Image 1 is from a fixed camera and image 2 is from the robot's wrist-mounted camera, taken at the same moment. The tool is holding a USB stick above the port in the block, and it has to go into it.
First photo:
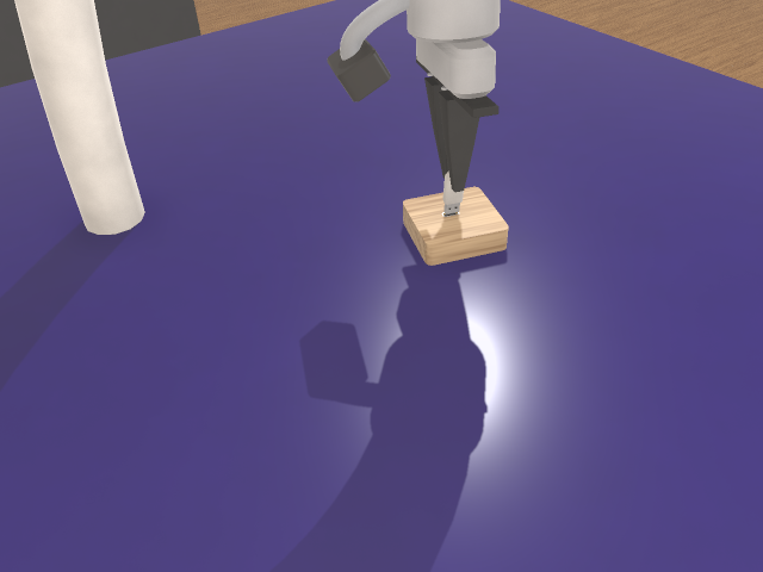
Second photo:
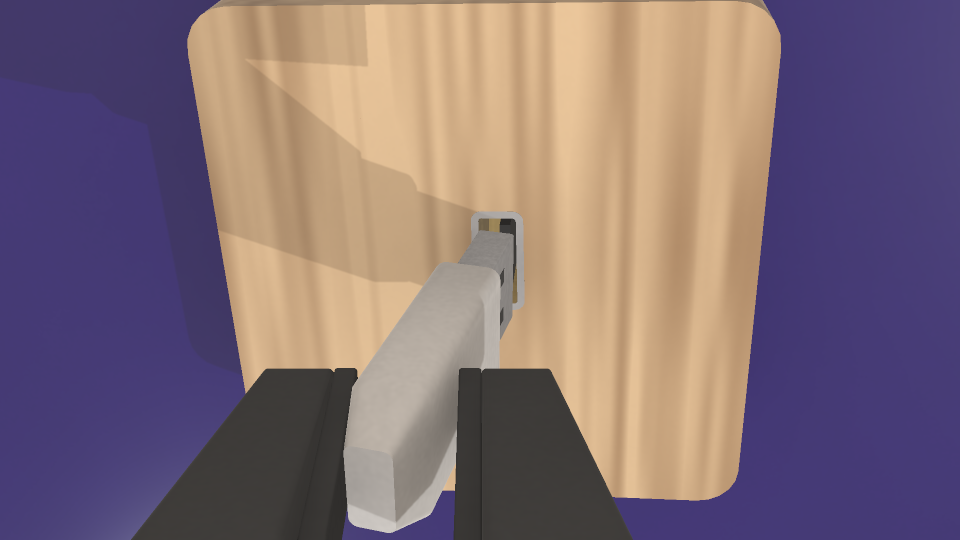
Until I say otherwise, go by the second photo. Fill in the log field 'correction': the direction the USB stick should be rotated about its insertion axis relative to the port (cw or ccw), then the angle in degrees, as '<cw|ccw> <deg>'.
ccw 2.1
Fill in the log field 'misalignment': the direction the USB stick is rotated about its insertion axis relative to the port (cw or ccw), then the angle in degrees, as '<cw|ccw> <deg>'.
cw 2.1
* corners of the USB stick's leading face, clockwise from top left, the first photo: (443, 210), (457, 208), (459, 211), (445, 214)
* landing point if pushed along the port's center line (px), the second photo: (497, 266)
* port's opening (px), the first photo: (450, 213)
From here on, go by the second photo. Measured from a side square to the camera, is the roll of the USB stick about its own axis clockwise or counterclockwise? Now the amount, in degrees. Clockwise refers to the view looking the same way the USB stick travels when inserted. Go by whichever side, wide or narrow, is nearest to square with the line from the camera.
26.0° counterclockwise
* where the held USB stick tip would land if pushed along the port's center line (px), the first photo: (451, 213)
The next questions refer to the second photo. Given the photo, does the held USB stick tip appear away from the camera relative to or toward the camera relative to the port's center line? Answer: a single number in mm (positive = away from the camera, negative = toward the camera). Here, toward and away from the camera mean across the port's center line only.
0.7
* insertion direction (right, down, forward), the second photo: [0.10, -0.47, 0.88]
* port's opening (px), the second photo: (498, 261)
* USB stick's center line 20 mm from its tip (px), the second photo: (448, 355)
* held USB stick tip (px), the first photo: (451, 211)
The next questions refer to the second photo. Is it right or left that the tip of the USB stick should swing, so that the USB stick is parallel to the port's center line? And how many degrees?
10.0° left
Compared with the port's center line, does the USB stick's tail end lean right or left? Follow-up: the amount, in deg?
10.0° left
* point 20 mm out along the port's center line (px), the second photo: (482, 344)
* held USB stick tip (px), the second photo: (496, 274)
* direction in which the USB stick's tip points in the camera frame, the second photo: [0.28, -0.45, 0.85]
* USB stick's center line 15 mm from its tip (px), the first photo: (452, 197)
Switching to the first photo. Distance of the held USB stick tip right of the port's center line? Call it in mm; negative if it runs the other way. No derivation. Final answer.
0.7
